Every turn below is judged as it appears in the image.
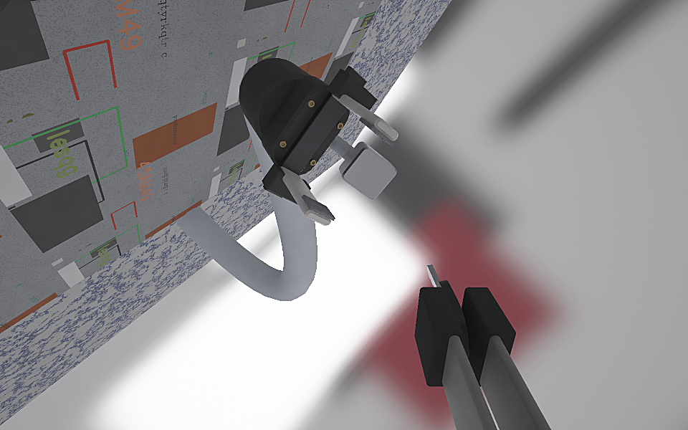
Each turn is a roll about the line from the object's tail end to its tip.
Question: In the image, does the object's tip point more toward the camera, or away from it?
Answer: away
